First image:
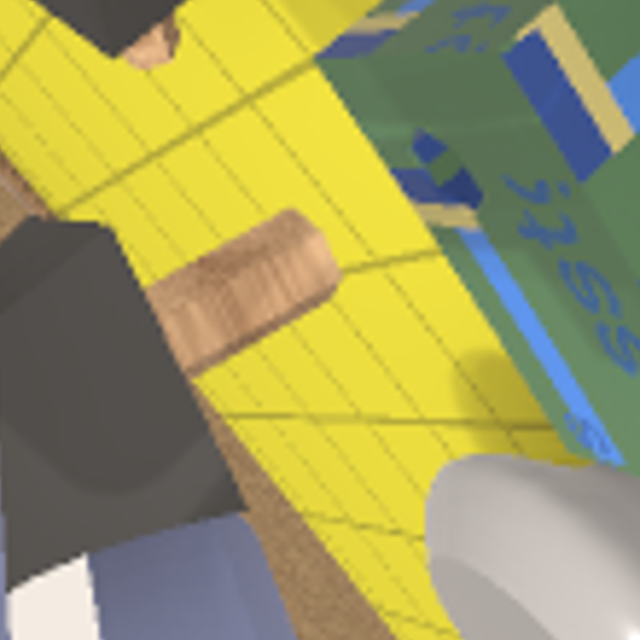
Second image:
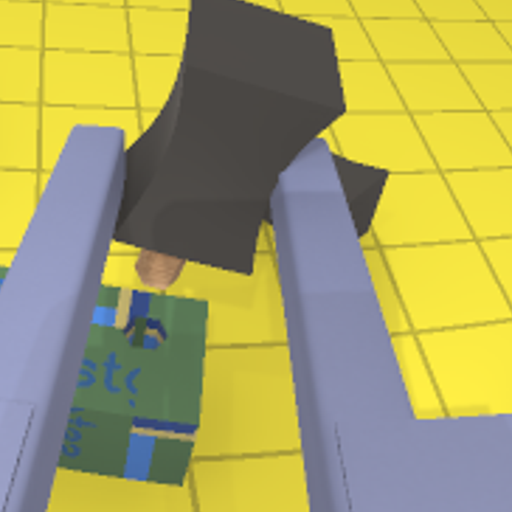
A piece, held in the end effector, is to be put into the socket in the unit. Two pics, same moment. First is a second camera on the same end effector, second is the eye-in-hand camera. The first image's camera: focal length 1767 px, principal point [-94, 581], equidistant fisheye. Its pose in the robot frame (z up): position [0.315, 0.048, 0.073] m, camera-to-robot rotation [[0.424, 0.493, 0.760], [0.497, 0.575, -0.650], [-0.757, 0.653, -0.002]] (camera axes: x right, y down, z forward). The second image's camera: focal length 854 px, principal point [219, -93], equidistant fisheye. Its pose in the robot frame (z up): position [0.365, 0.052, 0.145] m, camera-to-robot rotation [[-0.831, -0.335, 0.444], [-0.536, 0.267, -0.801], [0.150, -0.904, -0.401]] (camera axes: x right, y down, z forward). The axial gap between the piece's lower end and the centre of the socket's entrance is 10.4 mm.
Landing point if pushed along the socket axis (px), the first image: [411, 167]
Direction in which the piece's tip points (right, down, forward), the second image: [-0.34, 0.86, 0.39]
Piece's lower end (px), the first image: [314, 251]

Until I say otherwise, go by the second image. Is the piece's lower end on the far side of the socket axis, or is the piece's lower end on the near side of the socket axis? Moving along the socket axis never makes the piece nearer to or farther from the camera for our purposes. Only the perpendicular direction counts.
Far side
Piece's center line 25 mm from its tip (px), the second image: [204, 173]
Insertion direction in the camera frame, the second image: [-0.15, 0.90, 0.40]
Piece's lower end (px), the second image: [155, 273]
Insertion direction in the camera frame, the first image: [0.76, -0.65, 0.00]
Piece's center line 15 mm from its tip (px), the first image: [146, 346]
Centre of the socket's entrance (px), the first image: [444, 172]
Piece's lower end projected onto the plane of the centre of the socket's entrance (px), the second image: [149, 310]
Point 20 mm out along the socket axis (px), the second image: [157, 257]
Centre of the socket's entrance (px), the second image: [145, 331]
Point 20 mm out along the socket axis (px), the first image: [248, 342]

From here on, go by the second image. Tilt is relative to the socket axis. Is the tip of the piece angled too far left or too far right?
Too far left

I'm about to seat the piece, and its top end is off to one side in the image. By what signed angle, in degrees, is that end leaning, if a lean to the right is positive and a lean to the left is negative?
11°
